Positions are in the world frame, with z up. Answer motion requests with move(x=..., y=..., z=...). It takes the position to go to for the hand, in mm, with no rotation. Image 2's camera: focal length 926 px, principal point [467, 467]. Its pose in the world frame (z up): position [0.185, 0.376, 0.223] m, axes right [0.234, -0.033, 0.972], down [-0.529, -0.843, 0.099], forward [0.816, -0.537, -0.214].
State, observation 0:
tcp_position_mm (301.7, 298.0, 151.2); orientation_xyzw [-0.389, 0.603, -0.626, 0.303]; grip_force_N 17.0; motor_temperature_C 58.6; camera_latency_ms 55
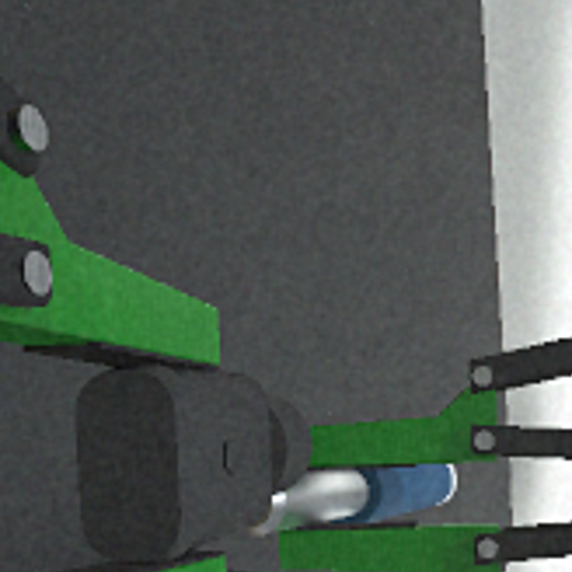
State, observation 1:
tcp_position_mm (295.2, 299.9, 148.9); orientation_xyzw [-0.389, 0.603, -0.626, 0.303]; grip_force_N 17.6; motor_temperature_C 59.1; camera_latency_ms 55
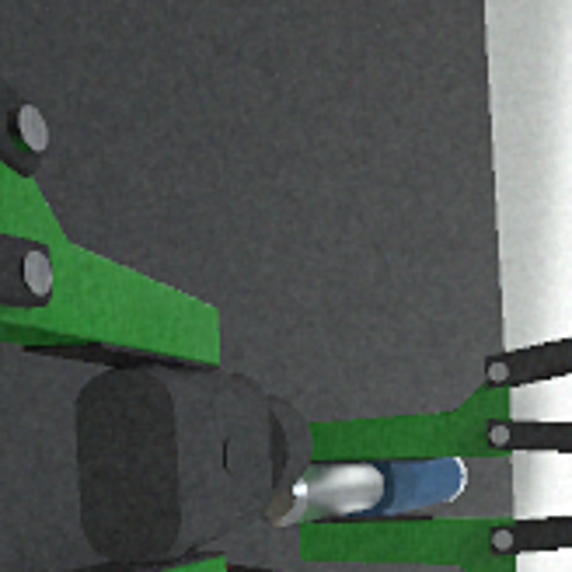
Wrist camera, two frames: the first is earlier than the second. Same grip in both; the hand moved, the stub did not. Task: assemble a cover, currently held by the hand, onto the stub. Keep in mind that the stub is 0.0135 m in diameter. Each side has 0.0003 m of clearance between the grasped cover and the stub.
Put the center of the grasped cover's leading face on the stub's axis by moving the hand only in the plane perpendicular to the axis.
move(x=289.4, y=290.4, z=149.6)

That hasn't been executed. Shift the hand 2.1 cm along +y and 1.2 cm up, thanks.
move(x=295.2, y=320.9, z=160.9)

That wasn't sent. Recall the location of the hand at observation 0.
(301.7, 298.0, 151.2)

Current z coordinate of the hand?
148.9
